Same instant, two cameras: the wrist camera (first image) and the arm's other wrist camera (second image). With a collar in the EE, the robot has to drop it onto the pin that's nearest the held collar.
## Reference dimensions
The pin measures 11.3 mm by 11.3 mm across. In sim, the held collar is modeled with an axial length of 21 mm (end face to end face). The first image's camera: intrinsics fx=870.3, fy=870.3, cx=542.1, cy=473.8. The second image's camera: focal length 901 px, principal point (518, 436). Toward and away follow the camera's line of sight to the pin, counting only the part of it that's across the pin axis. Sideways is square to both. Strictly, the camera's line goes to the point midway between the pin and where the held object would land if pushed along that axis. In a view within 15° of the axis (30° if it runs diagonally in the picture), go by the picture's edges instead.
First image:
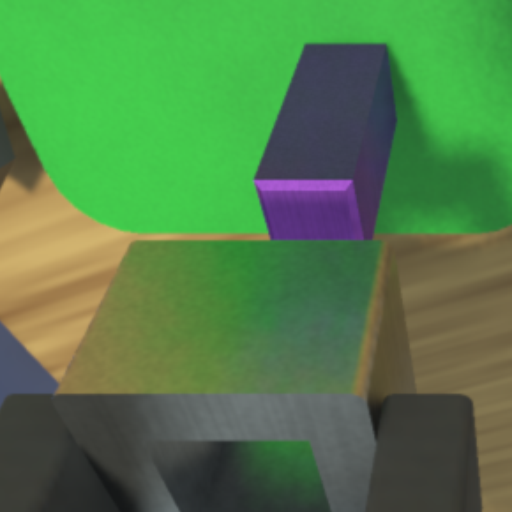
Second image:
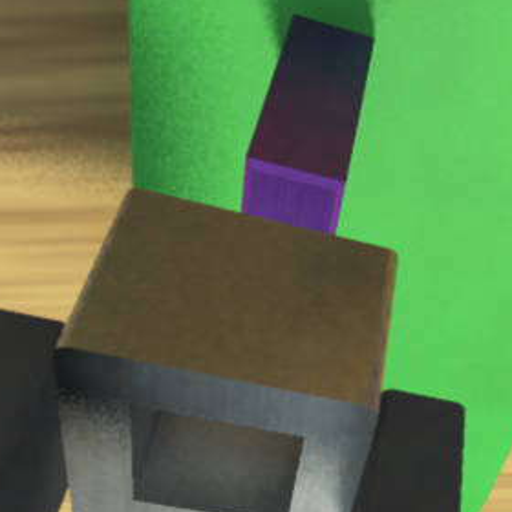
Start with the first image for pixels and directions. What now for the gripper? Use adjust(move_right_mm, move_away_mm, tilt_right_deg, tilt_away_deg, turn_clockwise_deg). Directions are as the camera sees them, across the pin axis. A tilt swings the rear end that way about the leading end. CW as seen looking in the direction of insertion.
adjust(-0.9, -0.9, 0, 0, 0)
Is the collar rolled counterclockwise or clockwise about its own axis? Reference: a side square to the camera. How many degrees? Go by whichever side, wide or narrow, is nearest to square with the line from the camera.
counterclockwise, 23°
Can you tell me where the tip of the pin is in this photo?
(311, 226)
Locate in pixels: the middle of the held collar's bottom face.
(289, 339)
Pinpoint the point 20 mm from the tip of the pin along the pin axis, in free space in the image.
(279, 340)
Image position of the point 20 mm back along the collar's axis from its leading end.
(248, 487)
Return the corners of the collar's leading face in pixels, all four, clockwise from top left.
(125, 238), (393, 238), (421, 421), (205, 421)
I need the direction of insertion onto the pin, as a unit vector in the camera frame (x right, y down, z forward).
[0.00, -0.77, 0.64]
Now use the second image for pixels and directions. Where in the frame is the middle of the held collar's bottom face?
(257, 312)
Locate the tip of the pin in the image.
(289, 213)
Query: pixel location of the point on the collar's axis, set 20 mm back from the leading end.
(216, 465)
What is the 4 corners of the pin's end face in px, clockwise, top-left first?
(251, 169), (336, 190), (324, 253), (244, 235)
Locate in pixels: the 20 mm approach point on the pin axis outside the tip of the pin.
(258, 331)
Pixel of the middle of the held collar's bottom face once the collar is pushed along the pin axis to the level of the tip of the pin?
(286, 204)
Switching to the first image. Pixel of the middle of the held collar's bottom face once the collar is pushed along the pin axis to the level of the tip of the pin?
(318, 235)
